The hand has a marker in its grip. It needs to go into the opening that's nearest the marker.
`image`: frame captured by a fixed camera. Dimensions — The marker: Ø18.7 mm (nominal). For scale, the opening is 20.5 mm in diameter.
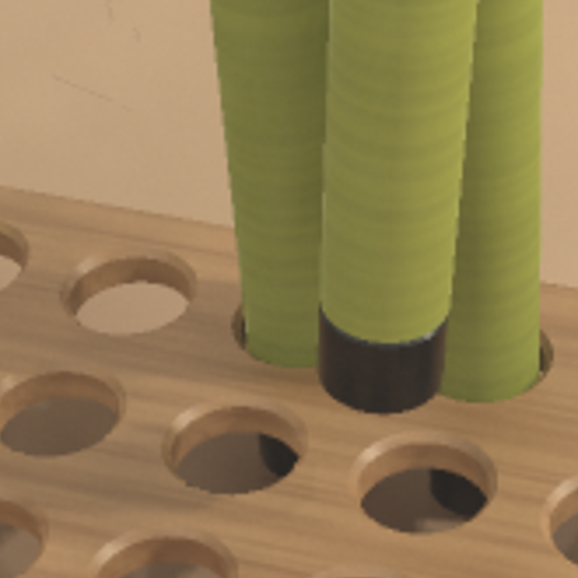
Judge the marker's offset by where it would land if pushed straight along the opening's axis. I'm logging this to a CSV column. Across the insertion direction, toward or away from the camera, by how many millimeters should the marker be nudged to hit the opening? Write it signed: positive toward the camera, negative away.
1.9

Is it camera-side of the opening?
No.

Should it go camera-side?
Yes.

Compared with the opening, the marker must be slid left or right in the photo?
Right

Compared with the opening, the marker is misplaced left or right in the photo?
Left

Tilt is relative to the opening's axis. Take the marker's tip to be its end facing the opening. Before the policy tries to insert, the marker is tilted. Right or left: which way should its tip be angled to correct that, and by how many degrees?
Right, 5 degrees

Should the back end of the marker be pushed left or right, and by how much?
Left, 5°

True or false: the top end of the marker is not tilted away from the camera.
True

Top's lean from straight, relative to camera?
2° toward the camera.
